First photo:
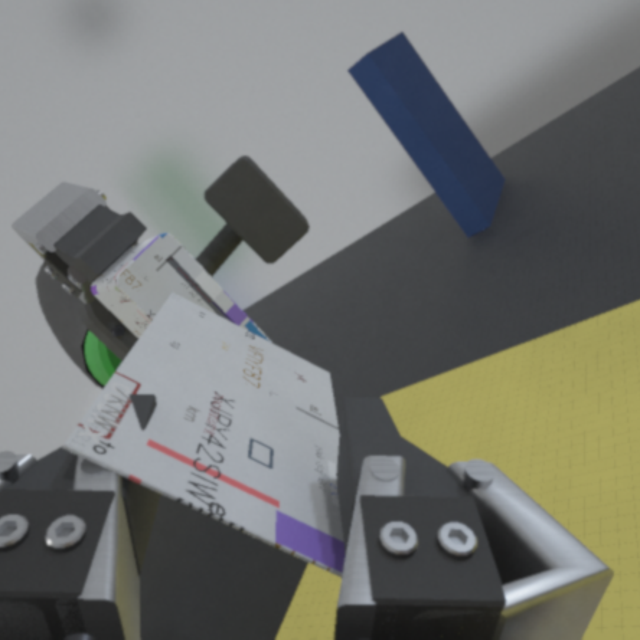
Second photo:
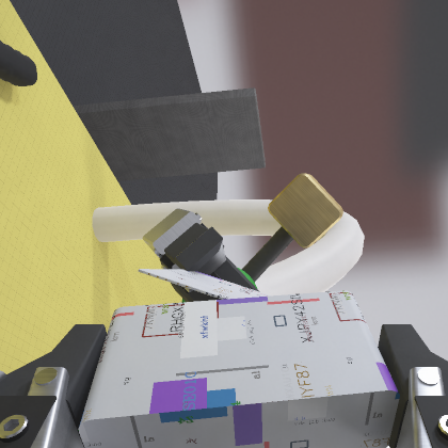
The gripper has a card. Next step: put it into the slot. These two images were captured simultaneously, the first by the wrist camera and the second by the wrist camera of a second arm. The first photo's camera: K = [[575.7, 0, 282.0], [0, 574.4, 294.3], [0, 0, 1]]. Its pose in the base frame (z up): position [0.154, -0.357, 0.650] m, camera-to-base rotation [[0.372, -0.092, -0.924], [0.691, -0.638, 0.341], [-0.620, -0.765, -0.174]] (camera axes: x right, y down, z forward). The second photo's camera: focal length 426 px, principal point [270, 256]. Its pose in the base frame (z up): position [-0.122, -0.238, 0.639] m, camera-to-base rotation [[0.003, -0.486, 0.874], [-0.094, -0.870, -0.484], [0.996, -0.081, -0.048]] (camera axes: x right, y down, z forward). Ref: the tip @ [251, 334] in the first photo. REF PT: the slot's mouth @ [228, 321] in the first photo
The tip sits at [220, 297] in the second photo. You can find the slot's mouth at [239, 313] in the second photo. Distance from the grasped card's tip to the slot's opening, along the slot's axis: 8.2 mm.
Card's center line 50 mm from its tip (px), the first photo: [237, 412]
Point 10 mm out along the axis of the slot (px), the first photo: [242, 321]
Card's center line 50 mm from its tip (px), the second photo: [235, 290]
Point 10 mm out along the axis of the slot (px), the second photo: [238, 293]
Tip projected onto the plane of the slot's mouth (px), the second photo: [220, 314]
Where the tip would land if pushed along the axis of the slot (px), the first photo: [240, 333]
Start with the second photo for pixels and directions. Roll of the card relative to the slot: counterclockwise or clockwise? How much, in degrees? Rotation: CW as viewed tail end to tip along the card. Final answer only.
Counterclockwise, 20°
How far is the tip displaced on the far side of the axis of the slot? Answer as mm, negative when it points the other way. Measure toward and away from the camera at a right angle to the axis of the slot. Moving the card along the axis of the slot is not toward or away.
0.0
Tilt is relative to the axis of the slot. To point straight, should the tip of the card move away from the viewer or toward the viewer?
away
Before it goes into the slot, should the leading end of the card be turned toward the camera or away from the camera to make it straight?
away
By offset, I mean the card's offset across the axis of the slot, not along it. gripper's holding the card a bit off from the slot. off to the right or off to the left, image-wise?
to the left
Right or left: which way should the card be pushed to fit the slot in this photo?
It should be pushed to the right.
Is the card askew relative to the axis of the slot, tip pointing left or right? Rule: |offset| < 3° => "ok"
Left
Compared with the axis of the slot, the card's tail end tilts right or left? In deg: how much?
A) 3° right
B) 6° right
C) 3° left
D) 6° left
B
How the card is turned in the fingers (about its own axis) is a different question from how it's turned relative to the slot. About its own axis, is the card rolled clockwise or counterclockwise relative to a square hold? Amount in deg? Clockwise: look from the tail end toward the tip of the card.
Clockwise, 28°
